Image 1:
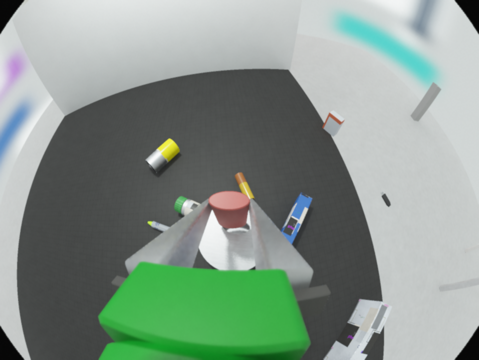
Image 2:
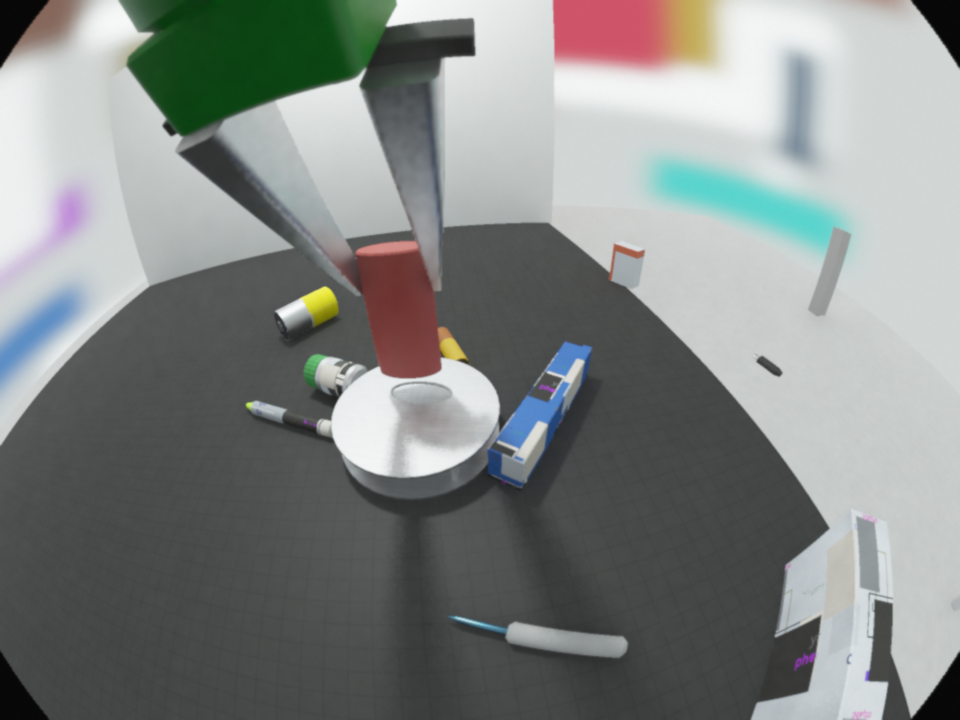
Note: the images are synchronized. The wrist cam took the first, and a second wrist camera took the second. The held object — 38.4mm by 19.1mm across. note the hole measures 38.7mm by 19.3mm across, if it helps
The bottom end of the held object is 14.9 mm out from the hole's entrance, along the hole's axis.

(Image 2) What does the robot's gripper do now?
Roll the held object 7° clockwise, as seen from its tail end. Move the held object 4 mm right and 4 mm towards the camera. Then push it straight in.
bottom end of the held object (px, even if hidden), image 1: (232, 221)
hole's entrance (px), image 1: (235, 226)
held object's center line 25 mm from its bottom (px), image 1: (231, 216)
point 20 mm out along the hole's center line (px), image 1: (235, 223)
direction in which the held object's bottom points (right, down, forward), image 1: [0.00, 0.48, 0.88]
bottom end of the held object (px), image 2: (411, 370)
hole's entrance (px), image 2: (420, 391)
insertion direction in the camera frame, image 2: [0.03, 0.81, 0.59]
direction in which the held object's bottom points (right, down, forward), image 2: [0.03, 0.81, 0.59]
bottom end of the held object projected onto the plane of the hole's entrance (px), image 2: (414, 388)
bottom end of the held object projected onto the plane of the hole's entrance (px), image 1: (232, 224)
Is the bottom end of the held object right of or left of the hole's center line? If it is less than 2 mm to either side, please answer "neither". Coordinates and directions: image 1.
left
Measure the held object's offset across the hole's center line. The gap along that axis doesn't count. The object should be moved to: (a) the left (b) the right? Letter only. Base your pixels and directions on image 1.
b
